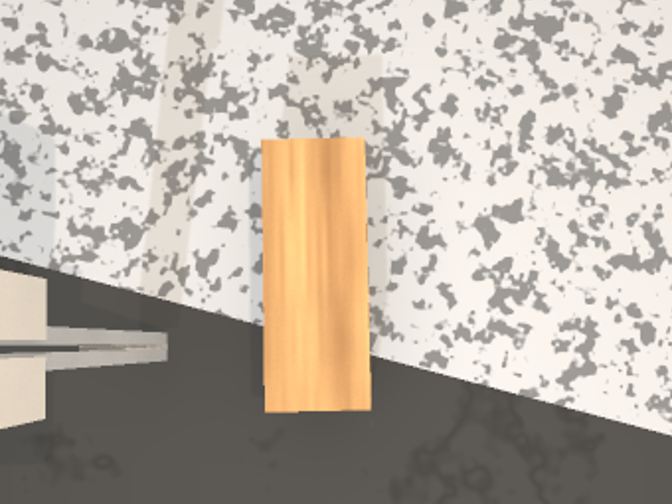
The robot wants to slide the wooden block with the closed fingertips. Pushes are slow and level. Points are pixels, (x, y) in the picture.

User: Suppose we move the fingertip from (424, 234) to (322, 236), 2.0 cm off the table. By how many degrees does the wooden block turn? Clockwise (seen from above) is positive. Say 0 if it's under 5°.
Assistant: -22
